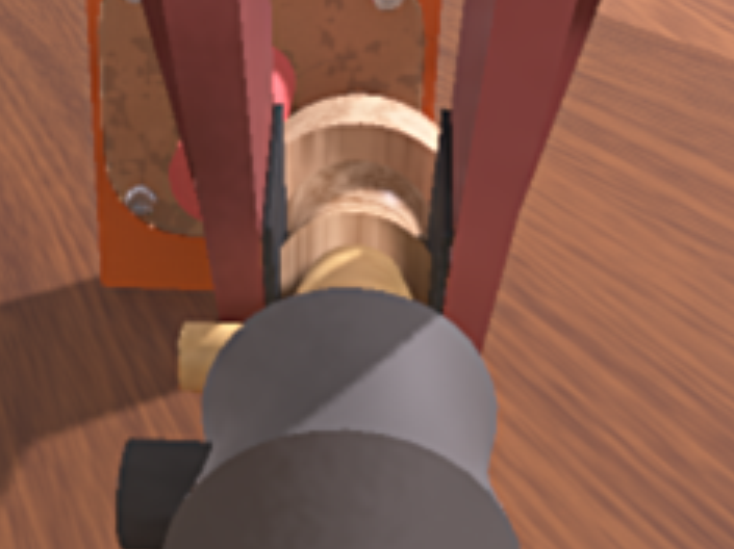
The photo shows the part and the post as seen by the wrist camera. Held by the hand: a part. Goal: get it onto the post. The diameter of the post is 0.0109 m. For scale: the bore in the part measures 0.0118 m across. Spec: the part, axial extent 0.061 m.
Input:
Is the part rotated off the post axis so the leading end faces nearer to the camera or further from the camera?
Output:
nearer

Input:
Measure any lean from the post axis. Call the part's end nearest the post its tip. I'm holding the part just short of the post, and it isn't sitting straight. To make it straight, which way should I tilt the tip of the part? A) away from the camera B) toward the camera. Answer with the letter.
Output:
A

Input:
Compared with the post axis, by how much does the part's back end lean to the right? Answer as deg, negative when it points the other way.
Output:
0.7

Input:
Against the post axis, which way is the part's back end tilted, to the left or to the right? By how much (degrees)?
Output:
0.7° right

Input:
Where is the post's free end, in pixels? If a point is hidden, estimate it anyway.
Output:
(219, 178)

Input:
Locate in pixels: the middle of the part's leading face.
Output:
(357, 199)

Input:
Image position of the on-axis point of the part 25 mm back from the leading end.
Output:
(353, 306)

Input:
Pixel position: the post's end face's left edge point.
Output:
(169, 167)

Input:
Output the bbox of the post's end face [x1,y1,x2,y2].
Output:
[169, 129, 269, 225]

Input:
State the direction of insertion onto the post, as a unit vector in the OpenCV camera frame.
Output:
[0.06, -0.41, 0.91]

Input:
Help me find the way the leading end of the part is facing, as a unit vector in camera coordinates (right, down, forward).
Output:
[0.05, -0.45, 0.89]

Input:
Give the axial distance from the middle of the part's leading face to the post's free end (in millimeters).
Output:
3

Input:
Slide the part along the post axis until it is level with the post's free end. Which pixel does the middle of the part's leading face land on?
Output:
(358, 189)
